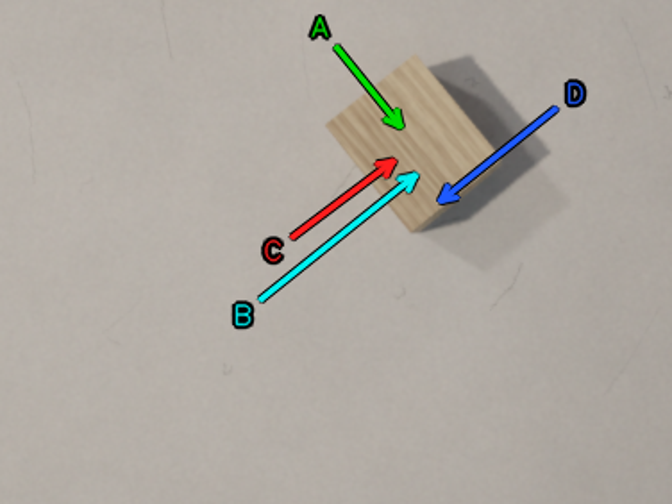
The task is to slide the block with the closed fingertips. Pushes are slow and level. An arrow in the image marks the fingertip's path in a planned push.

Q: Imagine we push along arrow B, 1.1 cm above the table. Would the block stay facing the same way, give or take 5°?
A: No

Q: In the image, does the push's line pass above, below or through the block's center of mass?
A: Below it

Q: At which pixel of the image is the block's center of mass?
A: (416, 145)

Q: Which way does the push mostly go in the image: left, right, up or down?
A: right

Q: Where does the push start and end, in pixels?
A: From (261, 299) to (415, 175)
